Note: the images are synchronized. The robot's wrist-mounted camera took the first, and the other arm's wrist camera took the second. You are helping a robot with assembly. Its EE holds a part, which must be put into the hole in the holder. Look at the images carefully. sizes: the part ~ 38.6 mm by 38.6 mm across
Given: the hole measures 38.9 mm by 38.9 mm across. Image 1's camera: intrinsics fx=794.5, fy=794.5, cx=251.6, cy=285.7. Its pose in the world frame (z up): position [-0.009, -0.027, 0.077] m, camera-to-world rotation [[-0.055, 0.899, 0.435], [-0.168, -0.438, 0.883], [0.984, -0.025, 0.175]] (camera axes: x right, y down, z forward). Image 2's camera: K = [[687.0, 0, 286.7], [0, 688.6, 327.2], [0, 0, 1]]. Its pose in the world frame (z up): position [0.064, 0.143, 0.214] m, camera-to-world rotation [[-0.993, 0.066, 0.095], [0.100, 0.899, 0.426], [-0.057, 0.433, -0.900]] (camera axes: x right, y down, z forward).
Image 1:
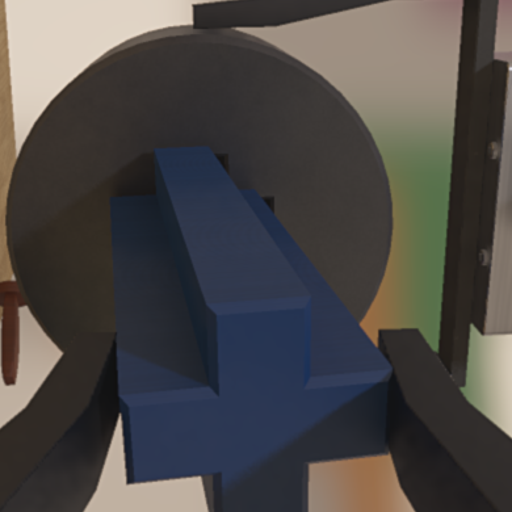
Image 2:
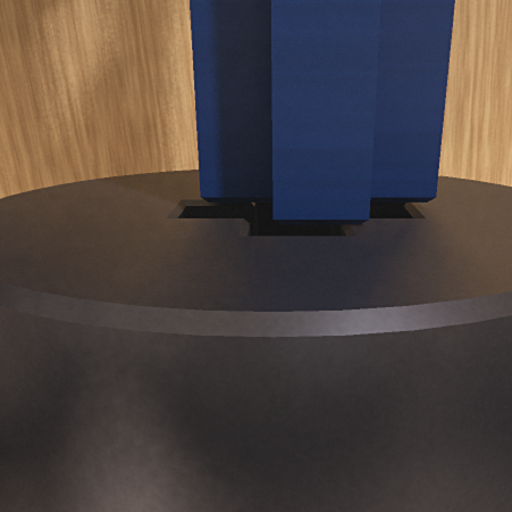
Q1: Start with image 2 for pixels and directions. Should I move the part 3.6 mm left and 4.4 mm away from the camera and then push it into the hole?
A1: No. That move goes the wrong way. Swing the part's rear end 5° away from the camera, pivoting on its tip. Move the part 3.6 mm left and 4.4 mm toward the camera. Then slide it straight in.
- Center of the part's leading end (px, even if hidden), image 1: (183, 217)
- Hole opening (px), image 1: (200, 228)
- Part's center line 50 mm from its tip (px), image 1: (207, 280)
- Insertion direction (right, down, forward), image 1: [-0.09, -0.35, 0.93]
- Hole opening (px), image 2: (295, 208)
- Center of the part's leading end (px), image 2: (316, 193)
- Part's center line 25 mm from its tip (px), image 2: (319, 36)
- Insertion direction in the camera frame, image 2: [0.00, 0.94, 0.35]
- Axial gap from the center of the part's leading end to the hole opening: 1.8 mm
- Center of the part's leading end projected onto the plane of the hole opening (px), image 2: (316, 203)
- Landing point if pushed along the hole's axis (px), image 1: (183, 216)
